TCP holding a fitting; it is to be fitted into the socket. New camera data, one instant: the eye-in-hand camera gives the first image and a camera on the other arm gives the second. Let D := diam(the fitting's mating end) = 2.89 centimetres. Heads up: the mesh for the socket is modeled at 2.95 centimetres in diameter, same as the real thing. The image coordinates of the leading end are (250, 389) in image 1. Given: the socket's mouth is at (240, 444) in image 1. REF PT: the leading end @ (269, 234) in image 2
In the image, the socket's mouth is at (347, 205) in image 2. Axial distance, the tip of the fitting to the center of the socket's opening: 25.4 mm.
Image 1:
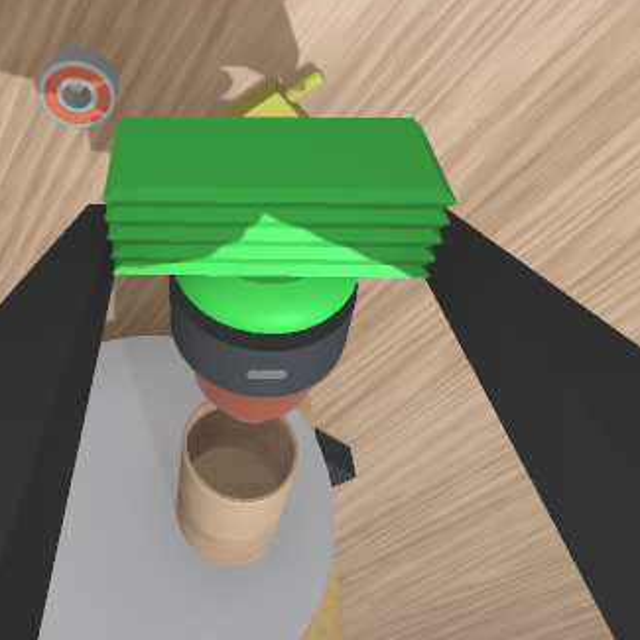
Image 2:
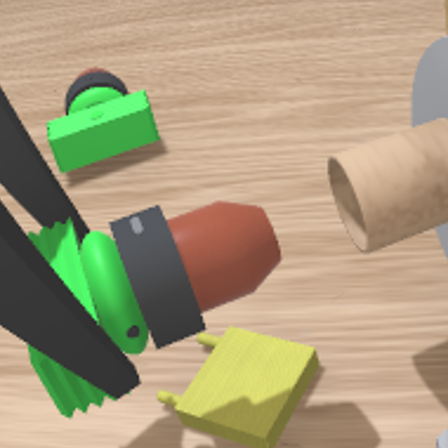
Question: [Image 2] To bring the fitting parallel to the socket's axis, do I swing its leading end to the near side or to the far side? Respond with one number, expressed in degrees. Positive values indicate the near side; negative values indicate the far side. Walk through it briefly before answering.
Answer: If it were straight, the fitting would be seen about 84° from end-on
It's seen about 80° from end-on
Its tail end leans 84 - 80 = 4° to the near side, so its leading end points to the far side
So: +4

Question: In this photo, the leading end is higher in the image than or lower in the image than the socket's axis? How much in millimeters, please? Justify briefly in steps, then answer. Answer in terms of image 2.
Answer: Leading end at (269, 234), socket at (347, 205)
Gap along the axis ≈ 25.4 mm
Pushed straight in, it lands at (347, 205)
Its miss has a component of 0.6 px toward the bottom of the picture
Scale that way ≈ 3.29 px/mm
Offset = 0.6 / 3.29 = 0.2 mm
So: 0.2 mm lower

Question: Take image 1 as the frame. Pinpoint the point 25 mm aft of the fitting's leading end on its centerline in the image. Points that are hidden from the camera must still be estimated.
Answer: (256, 328)

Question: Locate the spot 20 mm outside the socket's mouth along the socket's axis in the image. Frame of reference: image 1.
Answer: (248, 402)

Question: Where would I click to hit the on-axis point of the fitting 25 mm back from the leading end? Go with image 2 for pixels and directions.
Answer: (191, 263)

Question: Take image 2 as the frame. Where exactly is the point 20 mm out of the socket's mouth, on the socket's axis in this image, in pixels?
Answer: (286, 227)

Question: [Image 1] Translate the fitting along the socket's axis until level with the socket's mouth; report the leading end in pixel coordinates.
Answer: (240, 443)
